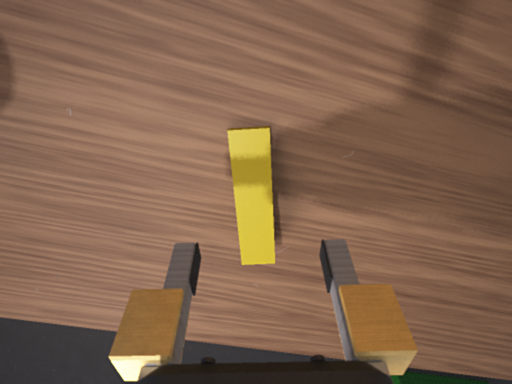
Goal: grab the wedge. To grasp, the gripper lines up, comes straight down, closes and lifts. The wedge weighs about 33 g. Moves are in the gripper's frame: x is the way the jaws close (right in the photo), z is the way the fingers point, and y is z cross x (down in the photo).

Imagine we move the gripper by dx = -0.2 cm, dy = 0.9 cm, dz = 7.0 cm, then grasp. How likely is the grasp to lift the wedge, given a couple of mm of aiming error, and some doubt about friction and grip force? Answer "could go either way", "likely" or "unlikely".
could go either way

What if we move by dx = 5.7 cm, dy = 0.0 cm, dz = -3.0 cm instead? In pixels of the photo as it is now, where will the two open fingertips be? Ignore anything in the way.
(324, 300) and (467, 297)

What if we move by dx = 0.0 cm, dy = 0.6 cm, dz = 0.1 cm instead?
(201, 257) and (318, 254)

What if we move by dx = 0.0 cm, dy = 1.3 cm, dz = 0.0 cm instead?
(203, 267) and (317, 264)

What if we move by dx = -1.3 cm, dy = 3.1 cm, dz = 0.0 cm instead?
(184, 287) and (292, 285)
